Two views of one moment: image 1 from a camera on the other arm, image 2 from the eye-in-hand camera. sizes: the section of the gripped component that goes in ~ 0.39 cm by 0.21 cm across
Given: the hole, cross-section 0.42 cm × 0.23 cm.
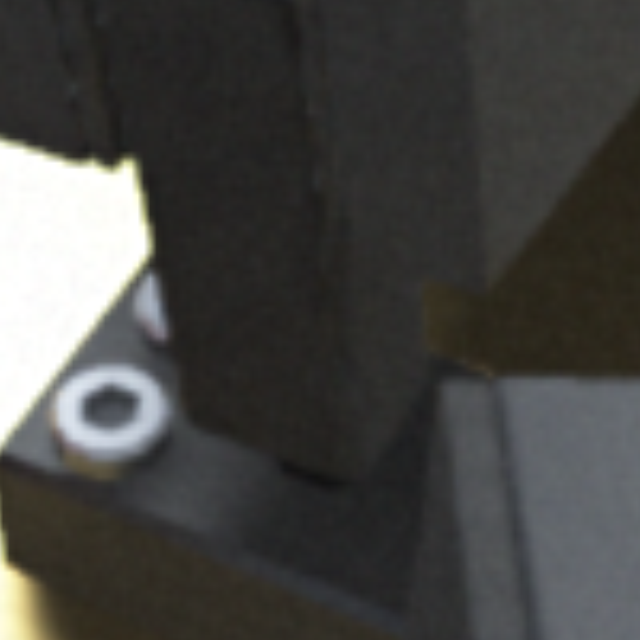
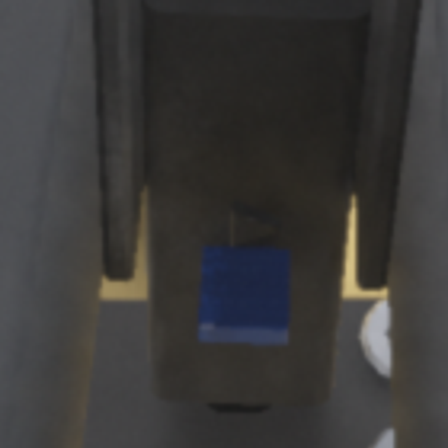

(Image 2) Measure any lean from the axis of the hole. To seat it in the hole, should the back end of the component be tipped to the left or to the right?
left

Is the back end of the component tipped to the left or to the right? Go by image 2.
right

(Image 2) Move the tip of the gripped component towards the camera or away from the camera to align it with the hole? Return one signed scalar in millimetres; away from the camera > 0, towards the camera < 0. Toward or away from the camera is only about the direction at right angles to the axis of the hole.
0

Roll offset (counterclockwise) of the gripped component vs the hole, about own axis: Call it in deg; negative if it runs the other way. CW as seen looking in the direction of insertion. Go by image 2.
0

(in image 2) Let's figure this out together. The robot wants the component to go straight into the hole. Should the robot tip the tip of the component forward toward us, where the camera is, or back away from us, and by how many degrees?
Back away from us, 2 degrees.

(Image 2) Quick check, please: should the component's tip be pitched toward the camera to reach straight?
No
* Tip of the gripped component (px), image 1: (315, 455)
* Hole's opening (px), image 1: (316, 464)
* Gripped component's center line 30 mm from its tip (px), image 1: (249, 24)
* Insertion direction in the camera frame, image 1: [0.07, 0.61, 0.79]
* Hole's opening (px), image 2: (240, 393)
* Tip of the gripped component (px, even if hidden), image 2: (240, 388)
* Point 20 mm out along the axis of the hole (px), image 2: (223, 192)
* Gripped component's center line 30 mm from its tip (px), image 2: (255, 43)
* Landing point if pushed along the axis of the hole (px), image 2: (241, 394)
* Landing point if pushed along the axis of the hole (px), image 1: (315, 463)

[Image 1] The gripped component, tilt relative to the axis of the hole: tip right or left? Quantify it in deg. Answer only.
Right, 5 deg

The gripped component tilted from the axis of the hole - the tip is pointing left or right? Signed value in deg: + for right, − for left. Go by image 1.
5
